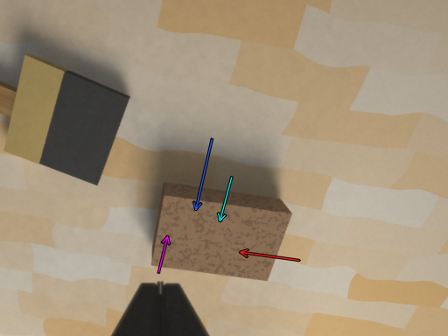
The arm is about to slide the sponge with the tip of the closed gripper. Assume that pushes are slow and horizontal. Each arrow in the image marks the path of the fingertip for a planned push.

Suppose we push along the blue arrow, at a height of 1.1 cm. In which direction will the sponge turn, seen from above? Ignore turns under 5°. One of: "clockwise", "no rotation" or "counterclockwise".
counterclockwise

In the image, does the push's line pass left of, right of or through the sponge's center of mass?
Left of it

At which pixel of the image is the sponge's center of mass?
(216, 232)

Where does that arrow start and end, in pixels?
From (211, 139) to (195, 209)
